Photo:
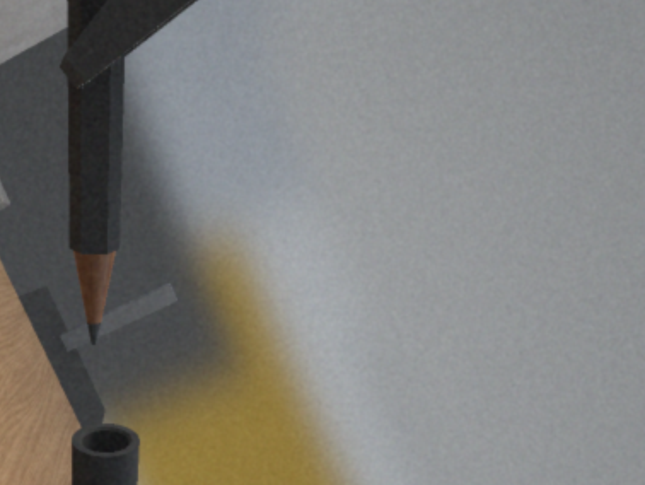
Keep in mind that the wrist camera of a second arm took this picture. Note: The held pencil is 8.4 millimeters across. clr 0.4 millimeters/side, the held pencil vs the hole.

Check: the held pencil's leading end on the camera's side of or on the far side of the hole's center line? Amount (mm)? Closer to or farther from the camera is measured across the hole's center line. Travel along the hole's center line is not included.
0 mm
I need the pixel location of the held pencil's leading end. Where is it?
[93, 343]
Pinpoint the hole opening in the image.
[105, 439]
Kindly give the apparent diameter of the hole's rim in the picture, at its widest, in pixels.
47 px
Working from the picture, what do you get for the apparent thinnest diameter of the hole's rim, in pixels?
23 px
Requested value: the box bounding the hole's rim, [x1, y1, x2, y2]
[82, 428, 129, 451]
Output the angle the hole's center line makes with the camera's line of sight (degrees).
61 degrees
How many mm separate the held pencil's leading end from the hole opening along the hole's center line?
20 mm
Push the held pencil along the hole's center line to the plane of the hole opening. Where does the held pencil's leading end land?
[92, 439]
